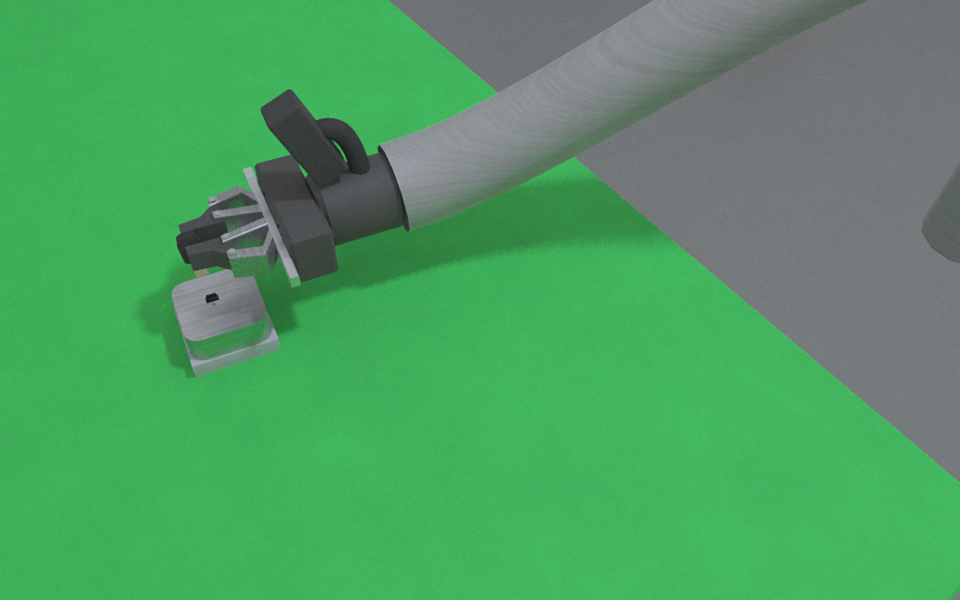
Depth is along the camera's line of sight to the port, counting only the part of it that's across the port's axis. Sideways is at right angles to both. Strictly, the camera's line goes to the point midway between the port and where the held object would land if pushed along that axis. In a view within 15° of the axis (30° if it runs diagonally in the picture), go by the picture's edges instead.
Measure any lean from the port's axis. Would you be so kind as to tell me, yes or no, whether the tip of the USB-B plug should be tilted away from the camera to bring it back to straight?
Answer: Yes

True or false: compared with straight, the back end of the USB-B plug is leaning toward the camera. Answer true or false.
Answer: false

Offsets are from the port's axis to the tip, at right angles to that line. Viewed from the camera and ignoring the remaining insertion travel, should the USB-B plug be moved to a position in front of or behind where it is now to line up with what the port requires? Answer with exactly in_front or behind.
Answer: behind

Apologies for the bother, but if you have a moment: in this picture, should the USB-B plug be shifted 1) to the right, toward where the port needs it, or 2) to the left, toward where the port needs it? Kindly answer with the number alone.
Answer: 1

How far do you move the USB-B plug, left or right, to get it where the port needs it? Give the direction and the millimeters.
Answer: 1.0 mm right

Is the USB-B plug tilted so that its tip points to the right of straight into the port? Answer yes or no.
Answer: yes

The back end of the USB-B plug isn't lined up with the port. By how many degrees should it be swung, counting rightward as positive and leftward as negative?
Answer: +6°
